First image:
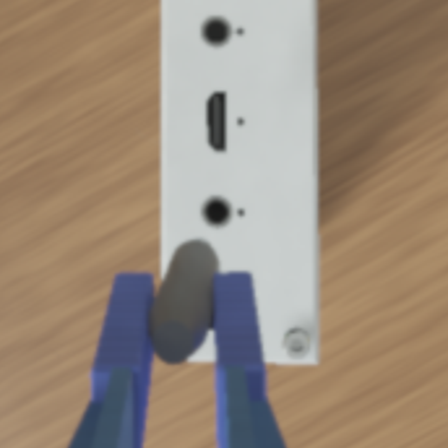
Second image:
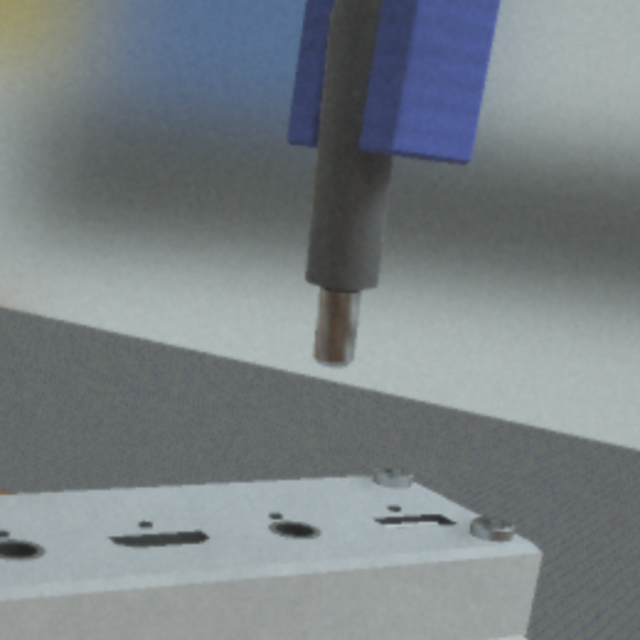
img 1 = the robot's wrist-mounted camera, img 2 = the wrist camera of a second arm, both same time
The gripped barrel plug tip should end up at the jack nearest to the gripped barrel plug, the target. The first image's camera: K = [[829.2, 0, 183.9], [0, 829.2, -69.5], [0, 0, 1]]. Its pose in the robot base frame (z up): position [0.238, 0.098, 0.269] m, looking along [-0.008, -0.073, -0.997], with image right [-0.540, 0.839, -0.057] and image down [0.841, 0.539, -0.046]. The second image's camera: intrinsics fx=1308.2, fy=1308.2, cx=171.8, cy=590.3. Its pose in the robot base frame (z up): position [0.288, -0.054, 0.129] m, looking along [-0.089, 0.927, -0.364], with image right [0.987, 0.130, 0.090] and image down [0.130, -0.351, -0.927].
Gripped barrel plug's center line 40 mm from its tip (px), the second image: (367, 43)
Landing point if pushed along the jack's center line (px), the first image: (203, 213)
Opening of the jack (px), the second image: (294, 530)
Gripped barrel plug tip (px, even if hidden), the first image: (199, 249)
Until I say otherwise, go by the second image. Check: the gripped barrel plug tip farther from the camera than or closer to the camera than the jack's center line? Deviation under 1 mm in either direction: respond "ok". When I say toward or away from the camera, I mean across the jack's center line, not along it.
Closer
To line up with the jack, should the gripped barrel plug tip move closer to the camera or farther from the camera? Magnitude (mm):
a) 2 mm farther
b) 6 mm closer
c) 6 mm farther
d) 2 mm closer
a
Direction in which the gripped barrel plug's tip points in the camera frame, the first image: [0.10, 0.10, 0.99]
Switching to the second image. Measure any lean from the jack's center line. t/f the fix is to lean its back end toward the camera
false
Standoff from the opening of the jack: 25 mm
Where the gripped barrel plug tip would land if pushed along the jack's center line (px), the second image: (309, 537)
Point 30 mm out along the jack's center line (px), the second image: (322, 321)
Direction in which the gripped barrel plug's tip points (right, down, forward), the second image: [-0.05, 0.91, 0.42]
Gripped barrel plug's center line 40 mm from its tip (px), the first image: (179, 319)
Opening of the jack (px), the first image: (216, 211)
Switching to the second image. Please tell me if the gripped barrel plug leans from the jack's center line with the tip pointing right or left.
Right
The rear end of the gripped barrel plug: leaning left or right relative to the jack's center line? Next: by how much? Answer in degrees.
Left, 2 degrees
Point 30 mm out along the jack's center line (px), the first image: (214, 255)
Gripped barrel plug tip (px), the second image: (332, 363)
